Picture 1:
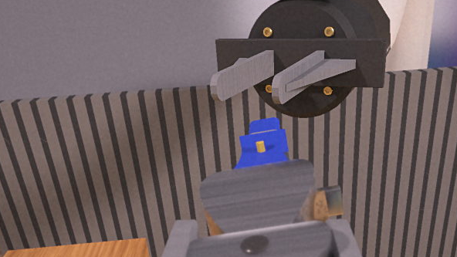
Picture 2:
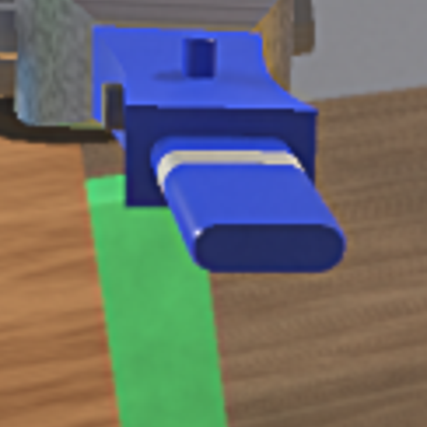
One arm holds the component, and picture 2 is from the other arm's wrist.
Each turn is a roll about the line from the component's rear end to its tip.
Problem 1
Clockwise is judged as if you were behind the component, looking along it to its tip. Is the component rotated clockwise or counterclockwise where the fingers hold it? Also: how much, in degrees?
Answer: 10° counterclockwise

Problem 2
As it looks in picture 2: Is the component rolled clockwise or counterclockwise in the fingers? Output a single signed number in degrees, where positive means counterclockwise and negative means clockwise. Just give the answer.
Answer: -10

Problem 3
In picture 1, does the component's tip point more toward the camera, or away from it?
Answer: Away

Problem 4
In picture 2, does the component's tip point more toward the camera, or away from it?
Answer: Toward

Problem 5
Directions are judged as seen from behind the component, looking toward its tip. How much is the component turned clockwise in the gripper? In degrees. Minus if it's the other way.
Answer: -10

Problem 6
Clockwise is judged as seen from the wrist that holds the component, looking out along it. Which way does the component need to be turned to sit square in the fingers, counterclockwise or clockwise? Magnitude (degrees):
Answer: 10° clockwise
